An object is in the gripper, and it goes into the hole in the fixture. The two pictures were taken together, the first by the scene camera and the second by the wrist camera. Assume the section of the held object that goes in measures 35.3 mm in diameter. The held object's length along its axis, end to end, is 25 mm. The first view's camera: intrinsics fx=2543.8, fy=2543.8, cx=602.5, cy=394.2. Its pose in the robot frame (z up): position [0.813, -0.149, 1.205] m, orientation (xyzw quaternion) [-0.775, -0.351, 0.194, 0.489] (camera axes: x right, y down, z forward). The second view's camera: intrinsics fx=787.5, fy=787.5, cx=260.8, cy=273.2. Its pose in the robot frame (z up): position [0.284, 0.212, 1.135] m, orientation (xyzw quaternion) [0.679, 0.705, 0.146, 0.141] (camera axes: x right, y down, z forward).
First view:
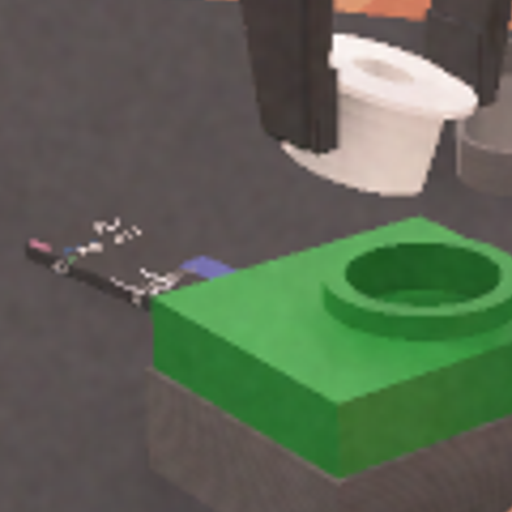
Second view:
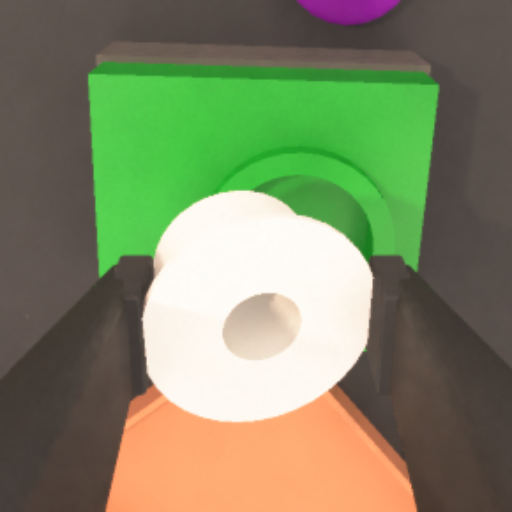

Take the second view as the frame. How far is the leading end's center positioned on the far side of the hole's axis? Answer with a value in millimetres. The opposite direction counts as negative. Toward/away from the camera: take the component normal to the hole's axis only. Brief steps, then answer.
The second view: leading end at x=232, y=263, hole at x=297, y=248
The first view: leading end at x=353, y=164, hole at x=423, y=273
Let g be the gap along the axis, d the offset away from the second view's camera, and s the offset to the right in the second view
s ≈ -15.4 mm
In the second view it looks 1.7 mm out along the axis: 0.37 g + 0.92 d + 0.09 s = 1.7
In the first view it looks 26.5 mm out along the axis: 0.91 g - 0.3 d + 0.28 s = 26.5
Solving: g = 30.9 mm, d = -9.1 mm
=> -9.1
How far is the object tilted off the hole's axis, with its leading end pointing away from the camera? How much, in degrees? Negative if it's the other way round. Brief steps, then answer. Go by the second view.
Leading end at x=232, y=263
20 mm back along its center line: x=256, y=313
If it were straight, that would be at x=229, y=302
The difference has a component of 13.4 px away from the camera
At about 4.54 px/mm, that's 13.4 / 4.54 = 3.0 mm
Its tail end leans asin(3.0 / 20) = 9° that way, so its leading end points towards the camera
=> -9
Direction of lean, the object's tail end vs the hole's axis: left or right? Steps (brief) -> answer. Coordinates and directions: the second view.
Leading end at x=232, y=263
20 mm back along its center line: x=256, y=313
If it were straight, that would be at x=229, y=302
The difference has a component of 26.0 px right
At about 5.04 px/mm, that's 26.0 / 5.04 = 5.2 mm
Its tail end leans asin(5.2 / 20) = 15° that way, so its leading end points left
=> right
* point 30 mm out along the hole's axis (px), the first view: x=424, y=162
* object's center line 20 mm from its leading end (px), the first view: x=377, y=88
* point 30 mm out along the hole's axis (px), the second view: x=302, y=297
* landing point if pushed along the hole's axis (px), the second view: x=236, y=217
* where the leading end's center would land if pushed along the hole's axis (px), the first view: x=353, y=279
